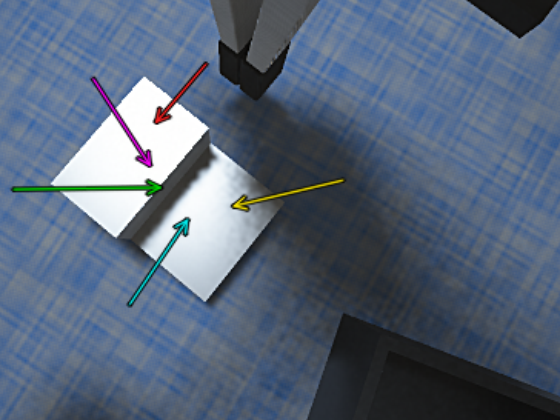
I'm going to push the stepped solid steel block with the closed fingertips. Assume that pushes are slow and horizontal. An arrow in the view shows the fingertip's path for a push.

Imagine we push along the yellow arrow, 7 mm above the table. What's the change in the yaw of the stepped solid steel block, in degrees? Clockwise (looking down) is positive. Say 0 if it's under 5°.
26
